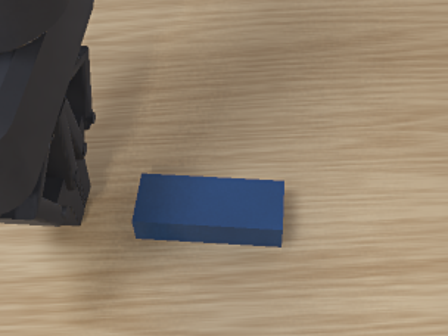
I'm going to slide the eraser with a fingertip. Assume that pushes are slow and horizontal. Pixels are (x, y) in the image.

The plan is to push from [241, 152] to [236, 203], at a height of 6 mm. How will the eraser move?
It slides, and turns clockwise by about 15° (seen from above).

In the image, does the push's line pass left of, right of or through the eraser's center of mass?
Right of it

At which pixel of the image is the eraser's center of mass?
[210, 209]

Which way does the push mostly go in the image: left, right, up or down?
down
